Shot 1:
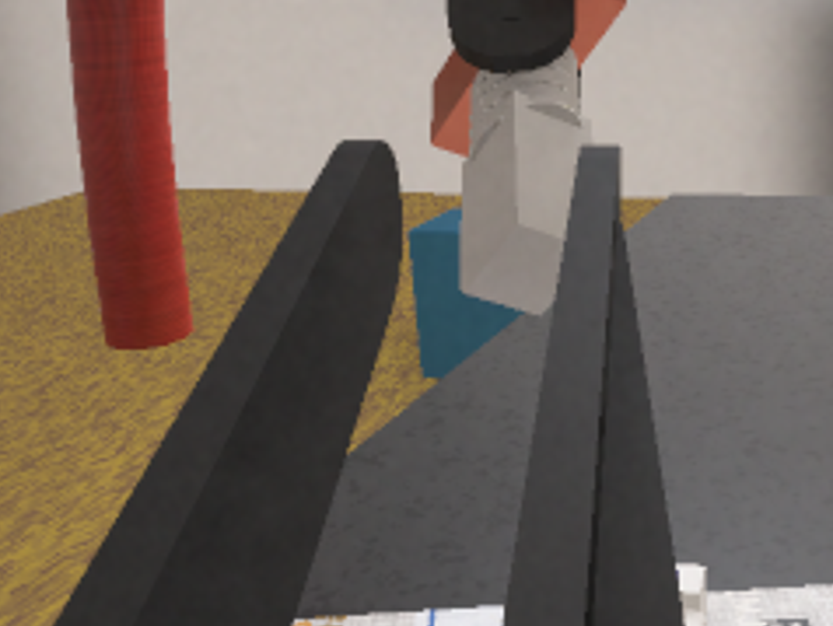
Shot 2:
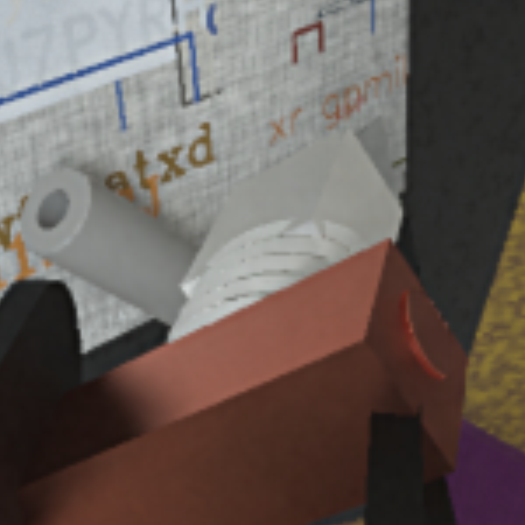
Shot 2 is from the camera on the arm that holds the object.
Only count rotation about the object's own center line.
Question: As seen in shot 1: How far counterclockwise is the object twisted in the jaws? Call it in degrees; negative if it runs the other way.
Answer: -32
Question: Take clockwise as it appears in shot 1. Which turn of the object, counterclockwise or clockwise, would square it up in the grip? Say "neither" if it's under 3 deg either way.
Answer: Counterclockwise
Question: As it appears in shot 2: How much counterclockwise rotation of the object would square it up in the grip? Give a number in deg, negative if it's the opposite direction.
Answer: -32
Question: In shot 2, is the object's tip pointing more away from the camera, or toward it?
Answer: Away
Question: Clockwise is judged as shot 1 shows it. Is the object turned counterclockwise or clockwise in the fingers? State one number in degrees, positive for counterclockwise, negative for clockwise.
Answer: -32
